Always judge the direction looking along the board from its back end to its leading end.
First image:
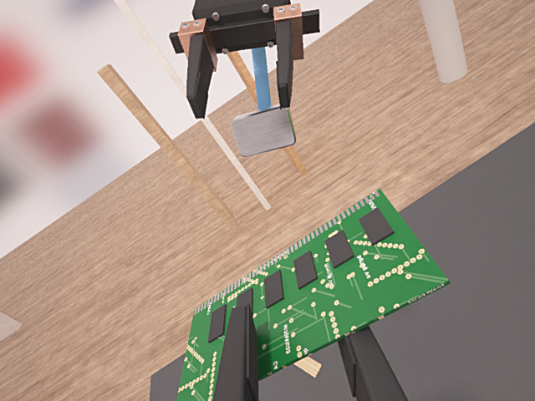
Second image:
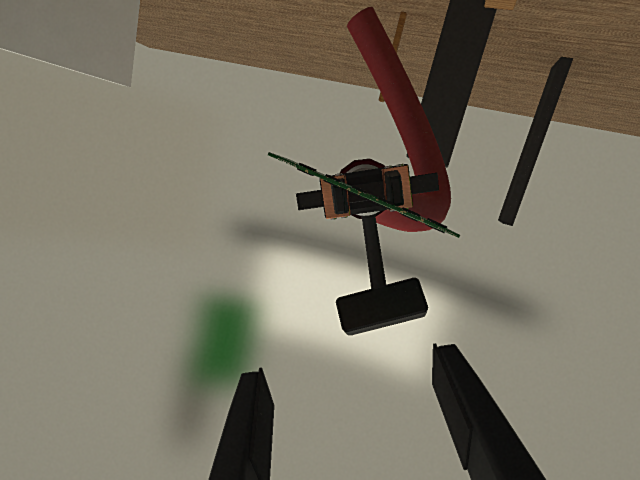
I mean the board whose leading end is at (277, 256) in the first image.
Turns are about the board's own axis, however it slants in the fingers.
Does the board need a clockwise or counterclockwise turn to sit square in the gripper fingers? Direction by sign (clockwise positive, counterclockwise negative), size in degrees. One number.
32
